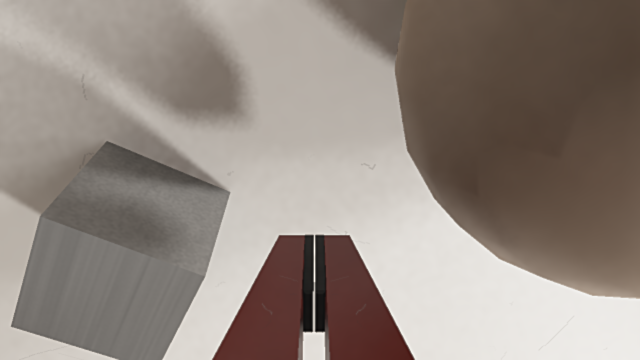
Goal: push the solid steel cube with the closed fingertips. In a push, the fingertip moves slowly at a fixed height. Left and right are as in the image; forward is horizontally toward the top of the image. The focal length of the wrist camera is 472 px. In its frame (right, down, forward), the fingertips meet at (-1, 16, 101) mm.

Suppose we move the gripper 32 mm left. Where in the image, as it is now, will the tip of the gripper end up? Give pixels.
(163, 252)

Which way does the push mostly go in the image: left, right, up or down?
left

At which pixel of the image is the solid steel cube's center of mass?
(131, 253)

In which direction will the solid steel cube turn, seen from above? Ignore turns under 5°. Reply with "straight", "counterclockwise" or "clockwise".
counterclockwise
